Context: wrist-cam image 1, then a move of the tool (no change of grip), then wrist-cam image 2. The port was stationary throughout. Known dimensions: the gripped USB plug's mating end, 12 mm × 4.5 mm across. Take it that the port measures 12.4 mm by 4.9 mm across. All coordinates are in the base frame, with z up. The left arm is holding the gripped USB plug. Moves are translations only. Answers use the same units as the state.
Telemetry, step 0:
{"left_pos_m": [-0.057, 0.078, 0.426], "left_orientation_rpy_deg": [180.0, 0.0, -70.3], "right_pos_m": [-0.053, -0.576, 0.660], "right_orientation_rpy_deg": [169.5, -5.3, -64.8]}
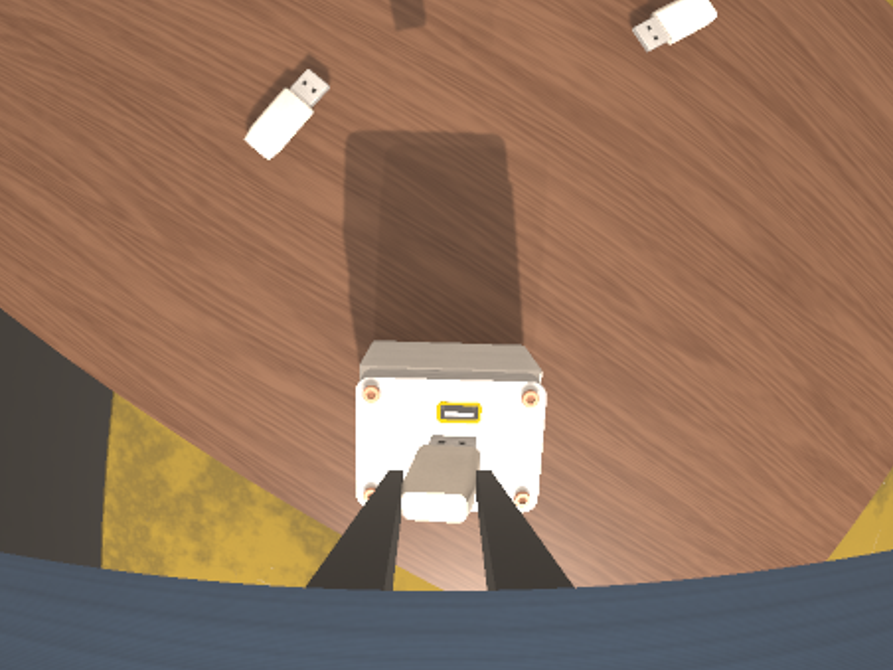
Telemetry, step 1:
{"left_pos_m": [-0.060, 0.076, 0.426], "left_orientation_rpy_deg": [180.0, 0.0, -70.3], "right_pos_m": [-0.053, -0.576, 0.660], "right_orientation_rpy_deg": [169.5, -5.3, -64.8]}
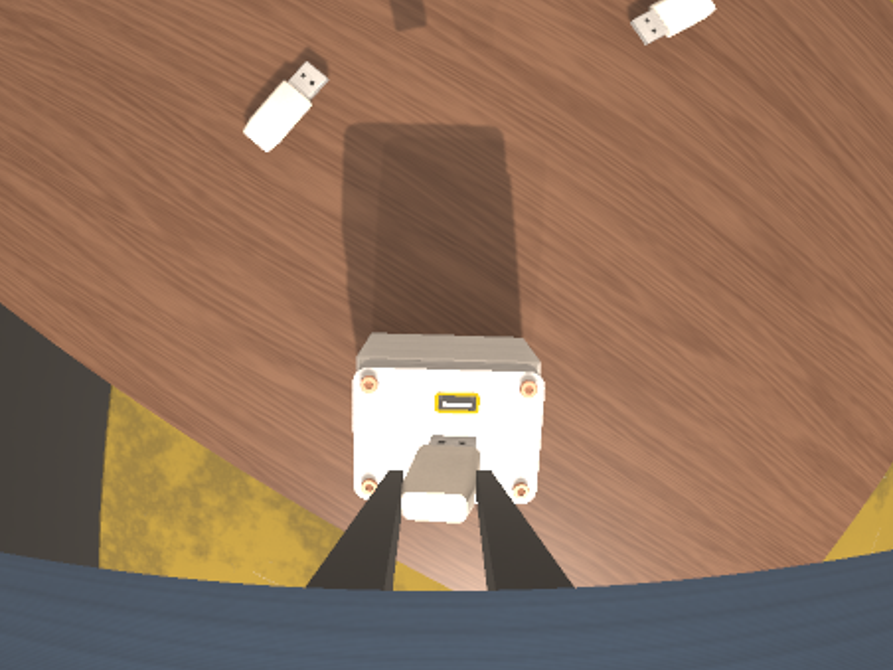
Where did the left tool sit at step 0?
[-0.057, 0.078, 0.426]
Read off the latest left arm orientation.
[180.0, 0.0, -70.3]
